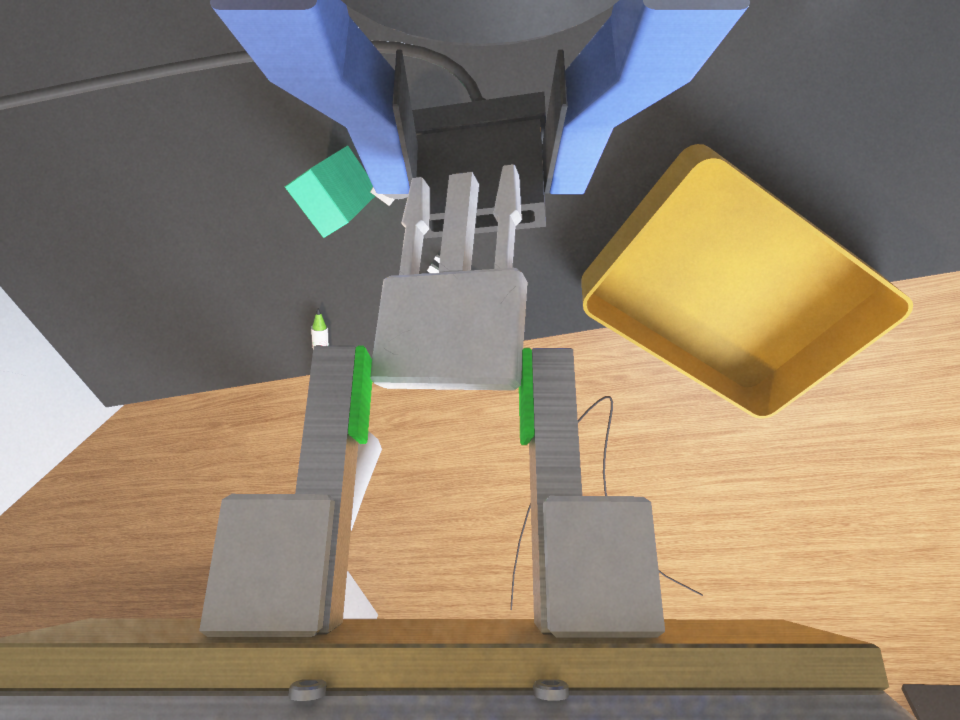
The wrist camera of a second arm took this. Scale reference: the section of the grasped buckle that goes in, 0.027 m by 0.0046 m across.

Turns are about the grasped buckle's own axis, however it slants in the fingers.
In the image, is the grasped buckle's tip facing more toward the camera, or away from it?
away

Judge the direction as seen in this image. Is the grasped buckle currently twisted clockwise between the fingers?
no
